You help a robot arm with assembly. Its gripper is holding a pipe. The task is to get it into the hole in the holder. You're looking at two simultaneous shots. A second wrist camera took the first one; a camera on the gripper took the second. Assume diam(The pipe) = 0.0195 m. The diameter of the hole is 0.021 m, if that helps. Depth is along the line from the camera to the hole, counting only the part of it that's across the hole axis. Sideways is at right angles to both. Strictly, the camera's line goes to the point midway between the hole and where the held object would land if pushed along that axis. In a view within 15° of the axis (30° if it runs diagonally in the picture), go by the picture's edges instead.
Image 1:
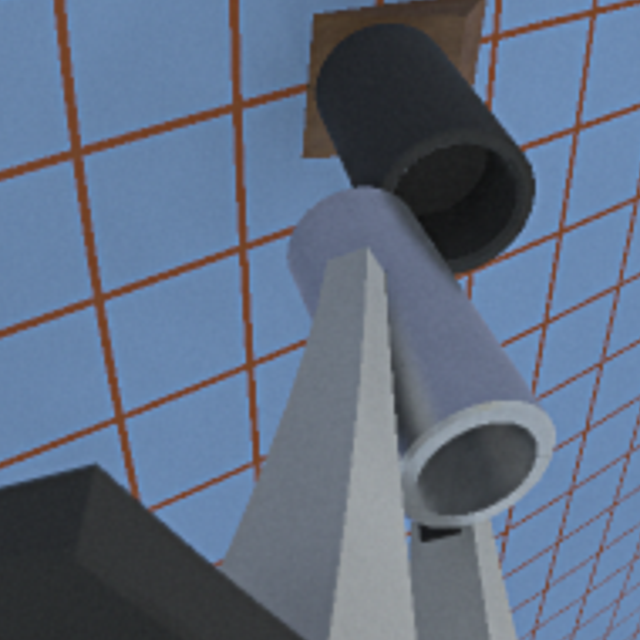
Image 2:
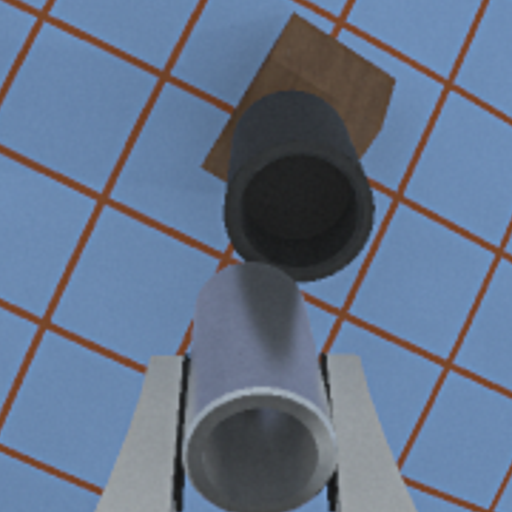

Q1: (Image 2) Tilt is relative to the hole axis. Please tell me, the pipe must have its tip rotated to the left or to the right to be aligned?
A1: To the right.

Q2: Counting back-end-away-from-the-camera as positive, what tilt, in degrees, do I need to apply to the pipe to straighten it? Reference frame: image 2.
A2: 3 degrees

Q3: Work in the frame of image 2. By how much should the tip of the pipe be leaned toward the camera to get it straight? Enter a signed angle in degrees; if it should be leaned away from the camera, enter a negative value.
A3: 3°

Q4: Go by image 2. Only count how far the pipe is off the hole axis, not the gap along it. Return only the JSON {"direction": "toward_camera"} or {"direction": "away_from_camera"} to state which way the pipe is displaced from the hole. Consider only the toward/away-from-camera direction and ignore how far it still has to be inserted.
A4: {"direction": "away_from_camera"}

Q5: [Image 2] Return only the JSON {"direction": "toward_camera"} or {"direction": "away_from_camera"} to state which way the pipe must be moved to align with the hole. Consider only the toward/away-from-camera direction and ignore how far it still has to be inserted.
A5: {"direction": "toward_camera"}
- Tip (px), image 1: [352, 246]
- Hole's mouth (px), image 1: [456, 206]
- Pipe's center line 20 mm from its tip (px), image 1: [399, 330]
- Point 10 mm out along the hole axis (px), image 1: [477, 241]
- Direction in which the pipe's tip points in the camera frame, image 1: [-0.34, -0.49, 0.80]
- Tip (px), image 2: [250, 314]
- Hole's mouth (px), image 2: [299, 214]
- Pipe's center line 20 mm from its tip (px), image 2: [253, 366]
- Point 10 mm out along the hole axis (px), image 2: [302, 234]
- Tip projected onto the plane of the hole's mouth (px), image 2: [250, 296]
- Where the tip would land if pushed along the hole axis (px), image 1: [341, 219]

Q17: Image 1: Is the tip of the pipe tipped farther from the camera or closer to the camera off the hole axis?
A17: Closer

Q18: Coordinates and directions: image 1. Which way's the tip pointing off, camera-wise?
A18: Toward the camera.
